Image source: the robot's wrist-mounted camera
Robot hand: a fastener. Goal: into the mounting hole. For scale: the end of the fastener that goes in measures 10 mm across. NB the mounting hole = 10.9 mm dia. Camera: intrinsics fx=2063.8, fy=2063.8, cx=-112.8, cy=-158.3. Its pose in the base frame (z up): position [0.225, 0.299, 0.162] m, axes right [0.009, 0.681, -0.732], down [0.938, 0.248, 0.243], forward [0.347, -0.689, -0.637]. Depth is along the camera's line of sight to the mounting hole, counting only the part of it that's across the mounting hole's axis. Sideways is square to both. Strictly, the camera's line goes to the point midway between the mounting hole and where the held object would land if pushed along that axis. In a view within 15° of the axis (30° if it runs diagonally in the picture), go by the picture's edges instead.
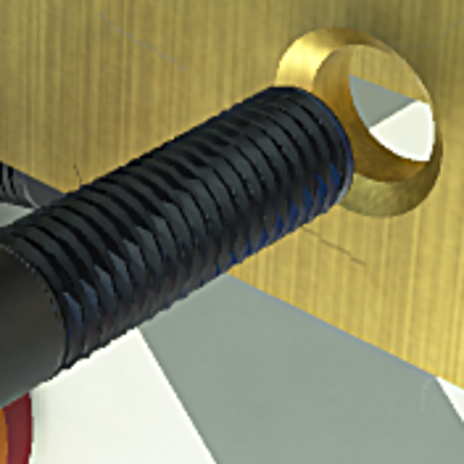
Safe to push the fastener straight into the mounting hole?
Not yet. Shift the fastener 1.4 mm to the near side. Then push it straight in.
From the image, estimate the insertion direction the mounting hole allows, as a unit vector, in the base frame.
[0.00, 0.00, -1.00]
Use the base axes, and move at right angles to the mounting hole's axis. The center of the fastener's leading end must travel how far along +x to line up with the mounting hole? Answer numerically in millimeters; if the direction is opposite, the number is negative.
-0.7
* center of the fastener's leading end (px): (301, 146)
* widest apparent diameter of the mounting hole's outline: 149 px
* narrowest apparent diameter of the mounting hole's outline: 108 px
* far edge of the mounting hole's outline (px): (309, 148)
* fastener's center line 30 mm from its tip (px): (20, 305)
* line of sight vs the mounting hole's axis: 42°
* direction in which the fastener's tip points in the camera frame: [0.73, -0.25, 0.64]
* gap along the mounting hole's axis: 4.7 mm
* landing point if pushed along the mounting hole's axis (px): (340, 124)
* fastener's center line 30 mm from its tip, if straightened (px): (19, 303)
